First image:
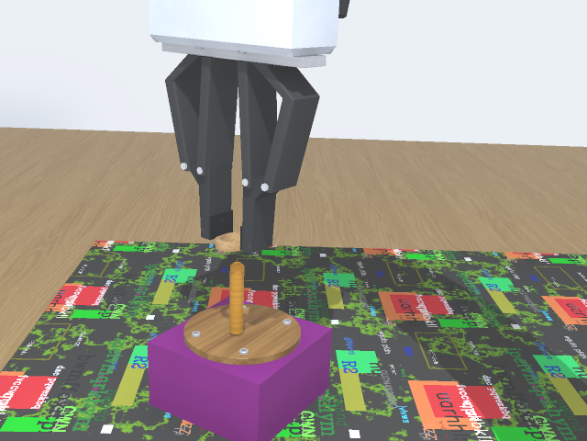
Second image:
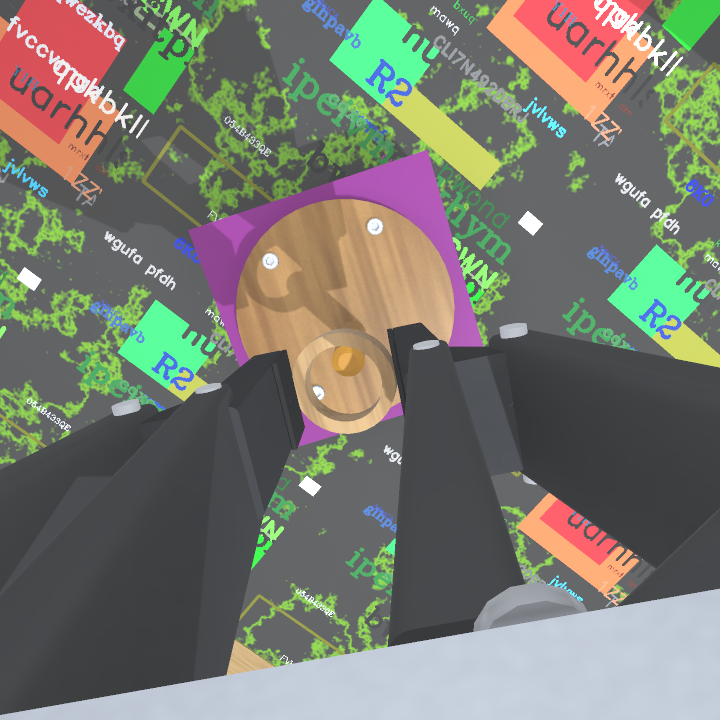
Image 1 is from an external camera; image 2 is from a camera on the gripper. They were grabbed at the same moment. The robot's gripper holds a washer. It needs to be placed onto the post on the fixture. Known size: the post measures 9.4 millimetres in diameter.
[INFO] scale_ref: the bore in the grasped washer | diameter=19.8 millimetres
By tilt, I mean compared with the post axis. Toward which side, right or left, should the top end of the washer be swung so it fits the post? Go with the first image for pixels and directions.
right
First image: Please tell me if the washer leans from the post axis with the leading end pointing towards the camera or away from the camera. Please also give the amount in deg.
5° towards
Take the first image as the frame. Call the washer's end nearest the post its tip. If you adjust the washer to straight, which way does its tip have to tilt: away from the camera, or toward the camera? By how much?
Away from the camera, 5 degrees
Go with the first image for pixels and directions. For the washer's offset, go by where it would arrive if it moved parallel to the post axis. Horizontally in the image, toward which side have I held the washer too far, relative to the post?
The left.
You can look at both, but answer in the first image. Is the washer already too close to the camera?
Yes
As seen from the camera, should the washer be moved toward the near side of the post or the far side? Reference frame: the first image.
far
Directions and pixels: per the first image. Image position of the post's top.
(237, 263)
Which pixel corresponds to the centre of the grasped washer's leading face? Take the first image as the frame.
(235, 246)
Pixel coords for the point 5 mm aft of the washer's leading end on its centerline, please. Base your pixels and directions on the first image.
(235, 238)
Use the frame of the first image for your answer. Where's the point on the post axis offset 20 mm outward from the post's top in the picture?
(237, 234)
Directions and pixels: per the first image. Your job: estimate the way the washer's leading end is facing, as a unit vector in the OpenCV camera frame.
[0.08, 0.97, 0.23]
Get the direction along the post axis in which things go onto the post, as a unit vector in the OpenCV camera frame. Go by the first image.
[-0.04, 0.95, 0.31]
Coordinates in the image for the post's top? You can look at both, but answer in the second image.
(347, 362)
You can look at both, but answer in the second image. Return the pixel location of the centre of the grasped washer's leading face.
(347, 377)
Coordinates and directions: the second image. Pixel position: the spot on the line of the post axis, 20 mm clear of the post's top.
(344, 379)
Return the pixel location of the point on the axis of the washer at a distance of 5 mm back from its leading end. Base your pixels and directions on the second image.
(343, 383)
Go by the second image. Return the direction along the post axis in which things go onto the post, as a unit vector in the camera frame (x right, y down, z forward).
[0.00, -0.21, 0.98]
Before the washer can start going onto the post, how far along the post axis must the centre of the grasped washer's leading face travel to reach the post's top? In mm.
12.5 mm
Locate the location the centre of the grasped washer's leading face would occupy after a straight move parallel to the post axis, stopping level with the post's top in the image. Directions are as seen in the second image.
(349, 367)
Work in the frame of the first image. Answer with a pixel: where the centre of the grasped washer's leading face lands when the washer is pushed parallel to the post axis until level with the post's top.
(235, 263)
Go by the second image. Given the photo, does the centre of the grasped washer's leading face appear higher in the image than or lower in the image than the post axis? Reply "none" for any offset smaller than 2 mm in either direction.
none
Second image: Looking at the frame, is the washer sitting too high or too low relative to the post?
Too low
